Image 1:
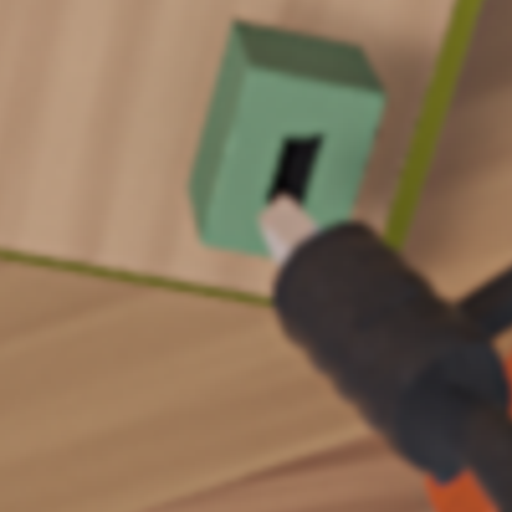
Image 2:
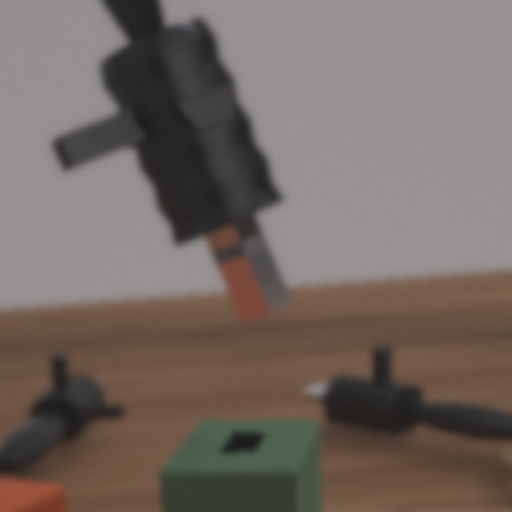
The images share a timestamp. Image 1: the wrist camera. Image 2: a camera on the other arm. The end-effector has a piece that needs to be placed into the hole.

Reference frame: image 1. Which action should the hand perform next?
Tilt the piece's rear end 17° to the left and 12° nearer to the camera, pivoting on its leading end. Turn it 37° clockwise, as seen from its rear end. Move the piece 3.3 mm to the right and 1.5 mm further from the camera. Then guide it straight in.
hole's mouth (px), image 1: x=293, y=172
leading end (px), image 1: x=279, y=232
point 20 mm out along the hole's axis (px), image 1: x=323, y=257
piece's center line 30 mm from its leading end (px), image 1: x=444, y=398
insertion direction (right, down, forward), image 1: [-0.13, -0.37, 0.92]
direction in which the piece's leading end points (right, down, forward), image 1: [-0.46, -0.42, 0.78]
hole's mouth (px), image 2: x=243, y=442
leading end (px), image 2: x=268, y=312
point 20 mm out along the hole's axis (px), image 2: x=234, y=269
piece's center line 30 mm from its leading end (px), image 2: x=157, y=56
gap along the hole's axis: 15.1 mm
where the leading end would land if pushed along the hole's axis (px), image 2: x=274, y=440
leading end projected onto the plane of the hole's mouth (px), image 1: x=259, y=170
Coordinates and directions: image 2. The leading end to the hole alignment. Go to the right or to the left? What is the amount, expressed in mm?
left, 3.6 mm
